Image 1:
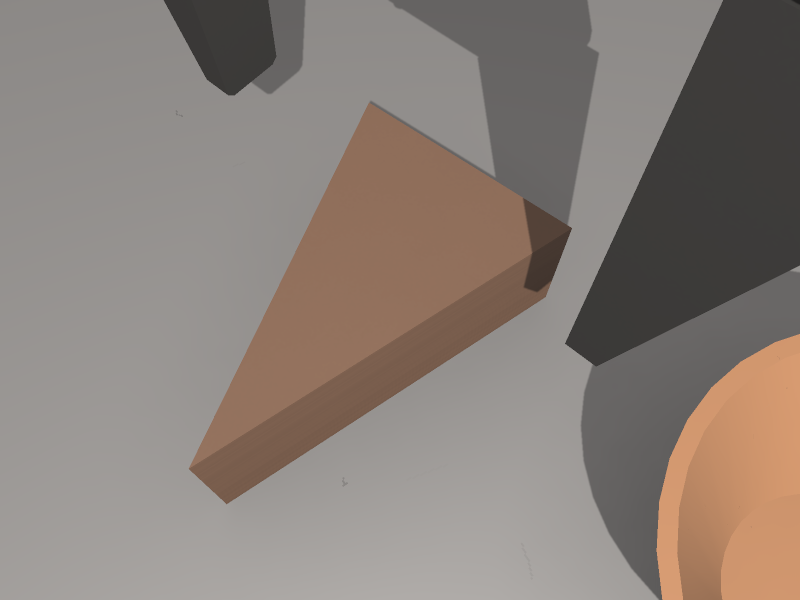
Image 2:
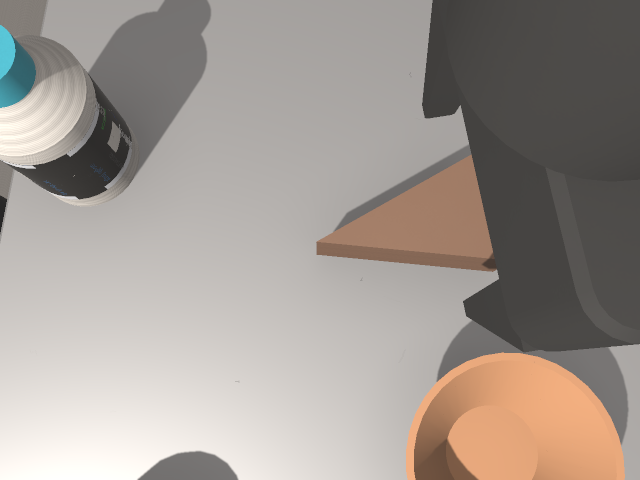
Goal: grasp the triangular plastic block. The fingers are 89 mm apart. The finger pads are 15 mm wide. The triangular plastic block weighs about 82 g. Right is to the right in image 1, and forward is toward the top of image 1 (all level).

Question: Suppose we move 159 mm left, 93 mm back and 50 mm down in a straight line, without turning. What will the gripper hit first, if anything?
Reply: The bottle
